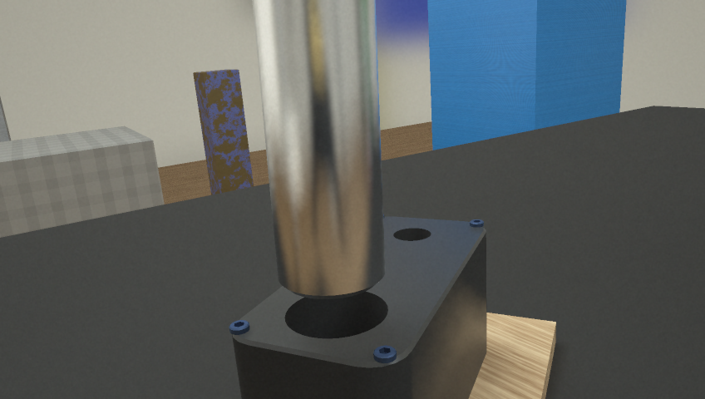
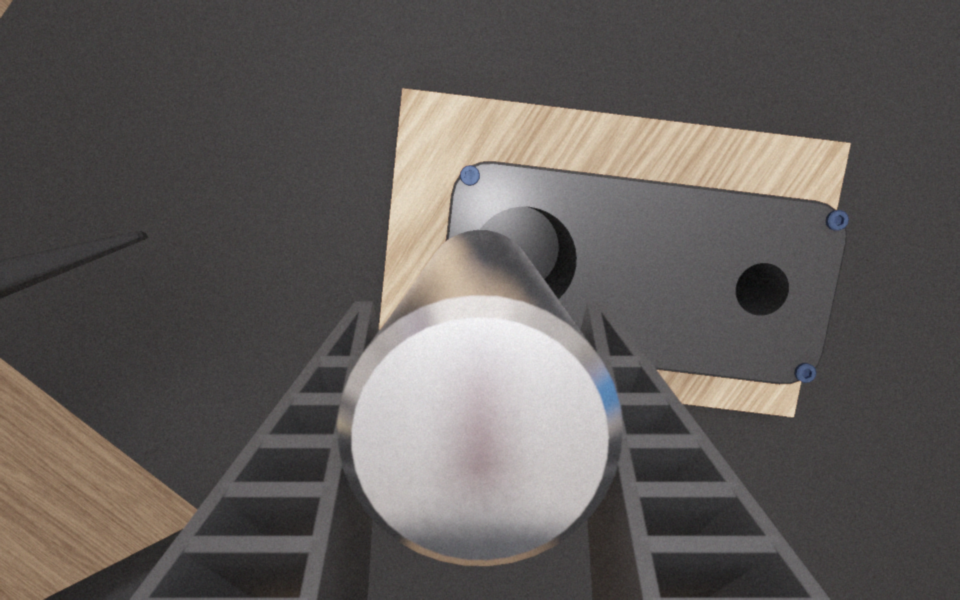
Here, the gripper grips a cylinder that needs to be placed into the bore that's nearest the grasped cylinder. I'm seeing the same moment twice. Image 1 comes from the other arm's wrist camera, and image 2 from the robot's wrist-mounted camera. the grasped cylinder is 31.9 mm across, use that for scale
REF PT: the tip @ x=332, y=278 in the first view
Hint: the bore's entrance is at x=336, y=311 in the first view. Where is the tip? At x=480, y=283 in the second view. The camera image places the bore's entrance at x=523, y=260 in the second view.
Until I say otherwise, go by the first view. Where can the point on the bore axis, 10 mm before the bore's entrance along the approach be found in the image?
x=334, y=284

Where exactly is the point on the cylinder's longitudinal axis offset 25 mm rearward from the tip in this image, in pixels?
x=326, y=197

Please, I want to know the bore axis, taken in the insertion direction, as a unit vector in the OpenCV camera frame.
[0.07, 0.96, 0.27]

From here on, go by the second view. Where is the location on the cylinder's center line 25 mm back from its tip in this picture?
x=480, y=297

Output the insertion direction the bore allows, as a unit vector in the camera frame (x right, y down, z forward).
[0.02, -0.15, 0.99]

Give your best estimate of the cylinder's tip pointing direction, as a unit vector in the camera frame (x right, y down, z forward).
[0.00, -0.17, 0.98]

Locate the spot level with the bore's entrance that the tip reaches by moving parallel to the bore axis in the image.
x=480, y=276

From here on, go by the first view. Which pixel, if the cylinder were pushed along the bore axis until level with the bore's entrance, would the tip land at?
x=337, y=333

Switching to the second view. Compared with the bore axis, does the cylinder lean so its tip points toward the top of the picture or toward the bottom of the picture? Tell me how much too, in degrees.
1 deg up

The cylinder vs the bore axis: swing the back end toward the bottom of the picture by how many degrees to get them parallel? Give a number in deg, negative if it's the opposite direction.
-1

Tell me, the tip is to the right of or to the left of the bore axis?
left

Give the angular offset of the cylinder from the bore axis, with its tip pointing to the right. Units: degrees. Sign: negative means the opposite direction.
-1

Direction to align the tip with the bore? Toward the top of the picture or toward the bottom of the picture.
up

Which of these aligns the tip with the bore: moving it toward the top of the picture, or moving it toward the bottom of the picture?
up

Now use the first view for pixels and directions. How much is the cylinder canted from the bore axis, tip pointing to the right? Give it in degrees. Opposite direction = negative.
-1

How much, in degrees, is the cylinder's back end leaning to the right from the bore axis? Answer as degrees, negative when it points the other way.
1
